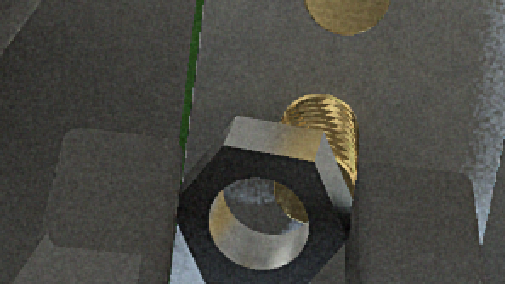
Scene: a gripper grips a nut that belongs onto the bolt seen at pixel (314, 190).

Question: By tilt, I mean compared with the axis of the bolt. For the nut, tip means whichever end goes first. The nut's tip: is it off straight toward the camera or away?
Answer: Away, by 4°.
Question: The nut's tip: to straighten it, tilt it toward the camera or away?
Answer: Toward, by 4°.
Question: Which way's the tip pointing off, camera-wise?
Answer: Away from the camera.
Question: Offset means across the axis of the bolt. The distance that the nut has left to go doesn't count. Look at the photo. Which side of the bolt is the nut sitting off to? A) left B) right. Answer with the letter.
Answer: A
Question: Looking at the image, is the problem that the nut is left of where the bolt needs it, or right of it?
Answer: It's left of it.
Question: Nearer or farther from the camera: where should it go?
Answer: farther
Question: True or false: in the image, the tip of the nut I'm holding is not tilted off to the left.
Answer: True
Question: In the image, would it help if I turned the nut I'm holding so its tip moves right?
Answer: No
